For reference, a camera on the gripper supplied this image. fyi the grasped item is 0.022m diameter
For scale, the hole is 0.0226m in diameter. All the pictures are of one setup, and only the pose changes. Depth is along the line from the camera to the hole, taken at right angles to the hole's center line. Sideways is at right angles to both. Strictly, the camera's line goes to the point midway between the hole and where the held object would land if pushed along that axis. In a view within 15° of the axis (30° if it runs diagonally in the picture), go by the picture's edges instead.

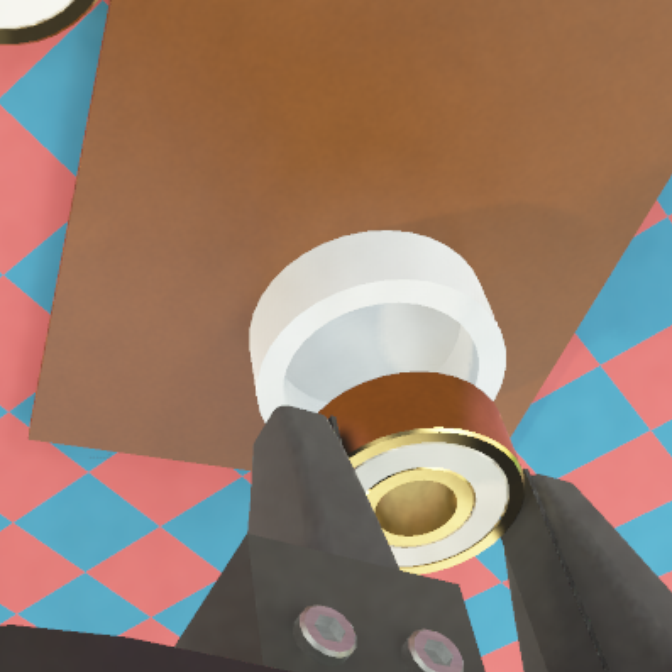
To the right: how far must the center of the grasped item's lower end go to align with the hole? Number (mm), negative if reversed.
0.0
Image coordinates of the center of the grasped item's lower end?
[399, 450]

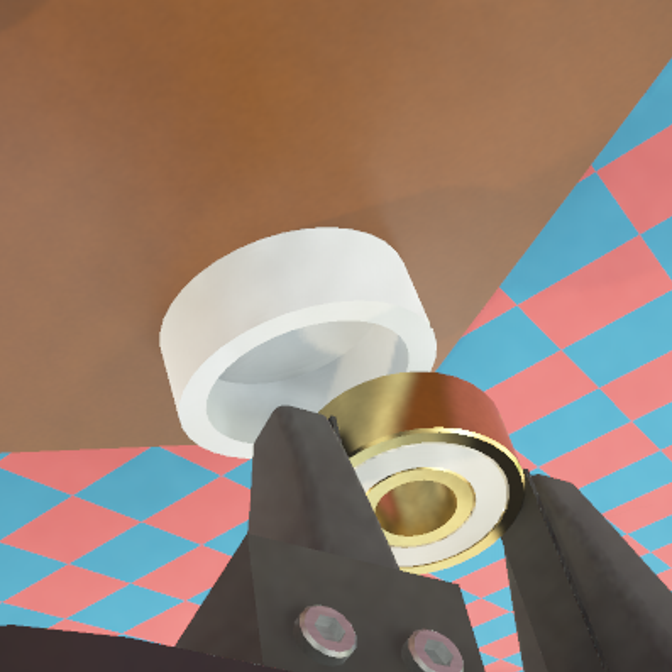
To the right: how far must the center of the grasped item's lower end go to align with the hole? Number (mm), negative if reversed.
-6.9
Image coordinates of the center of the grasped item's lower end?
[399, 450]

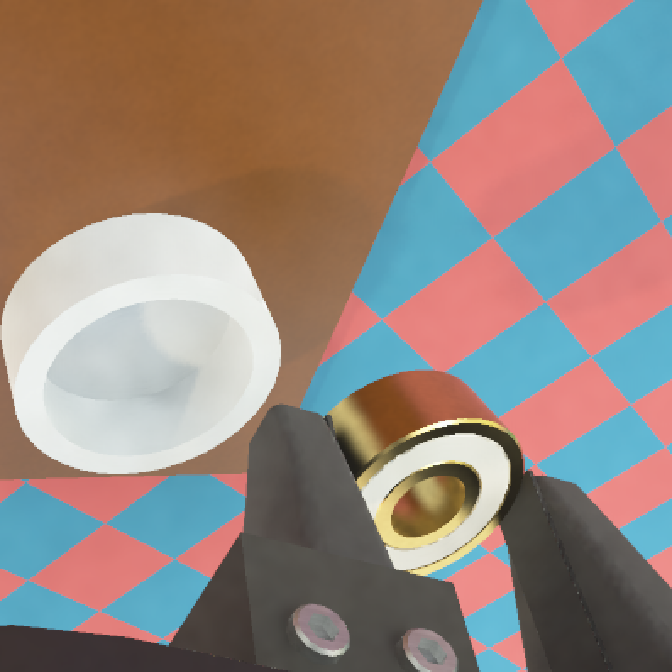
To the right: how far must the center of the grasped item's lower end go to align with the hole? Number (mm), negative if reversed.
-20.3
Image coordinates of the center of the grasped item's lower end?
[388, 454]

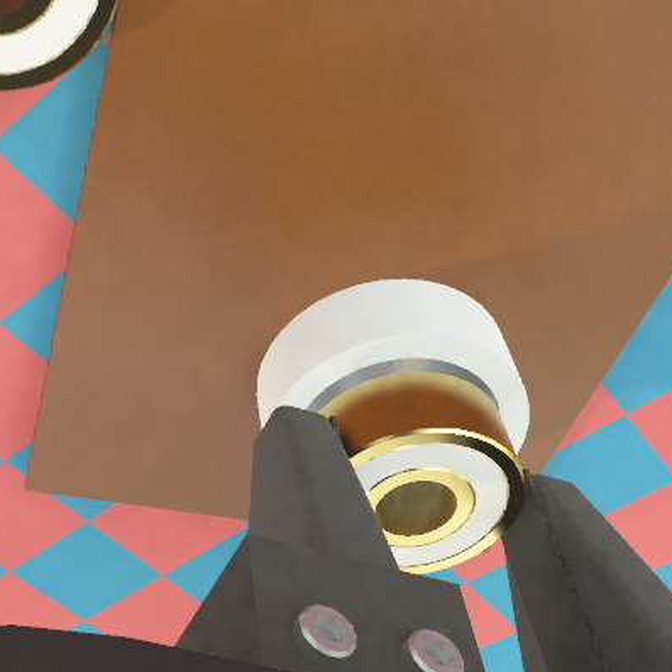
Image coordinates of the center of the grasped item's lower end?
[398, 450]

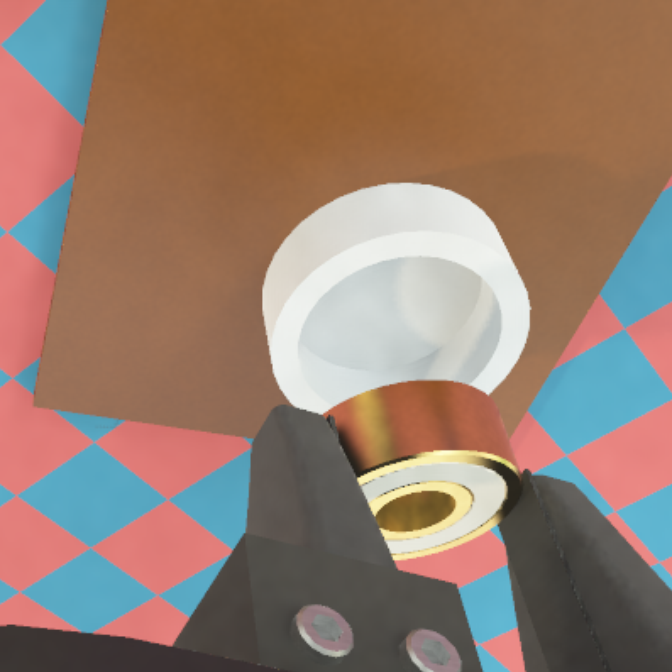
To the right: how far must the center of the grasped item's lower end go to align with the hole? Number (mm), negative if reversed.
3.4
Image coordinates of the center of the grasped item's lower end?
[395, 442]

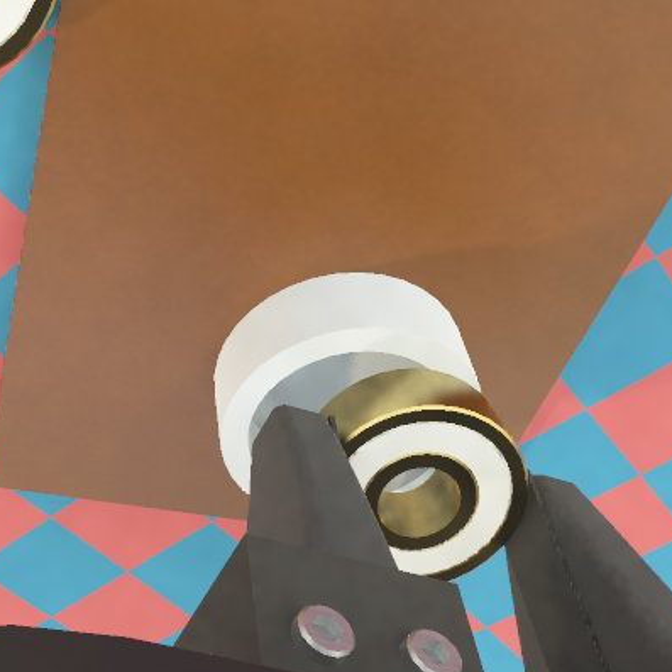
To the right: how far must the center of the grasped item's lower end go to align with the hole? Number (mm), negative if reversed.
-4.3
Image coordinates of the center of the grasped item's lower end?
[399, 460]

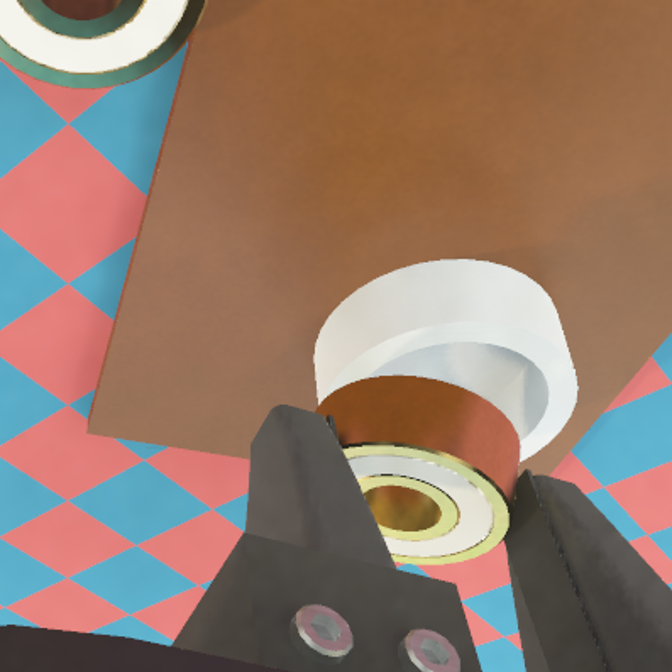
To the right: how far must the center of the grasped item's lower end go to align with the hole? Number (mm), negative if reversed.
4.1
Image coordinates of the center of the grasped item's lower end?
[412, 442]

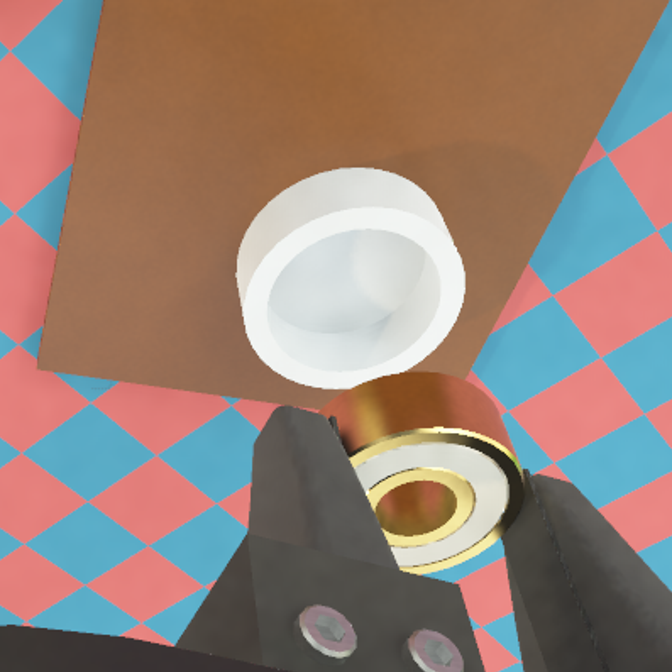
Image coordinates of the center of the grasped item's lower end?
[399, 450]
